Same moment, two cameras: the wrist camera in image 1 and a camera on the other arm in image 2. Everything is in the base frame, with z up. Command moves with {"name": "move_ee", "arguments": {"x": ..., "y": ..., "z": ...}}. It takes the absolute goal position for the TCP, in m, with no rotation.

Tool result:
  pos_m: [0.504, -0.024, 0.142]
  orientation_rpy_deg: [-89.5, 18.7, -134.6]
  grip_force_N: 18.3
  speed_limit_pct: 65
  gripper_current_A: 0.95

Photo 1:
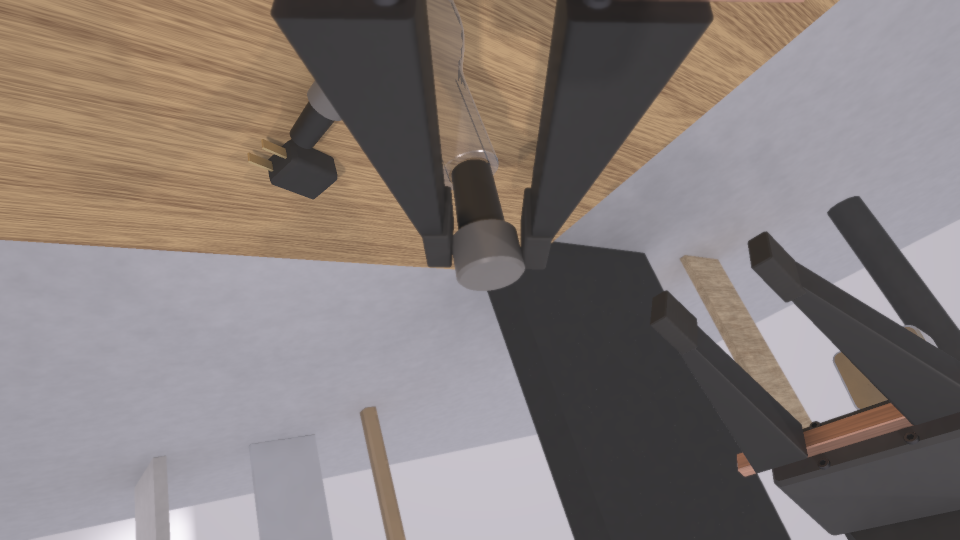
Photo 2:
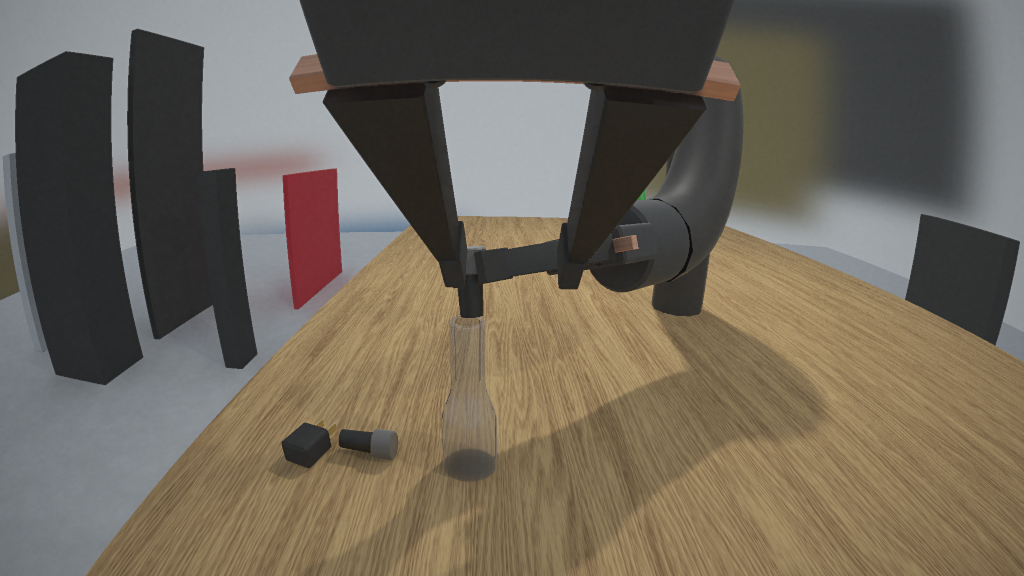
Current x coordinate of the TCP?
0.504 m
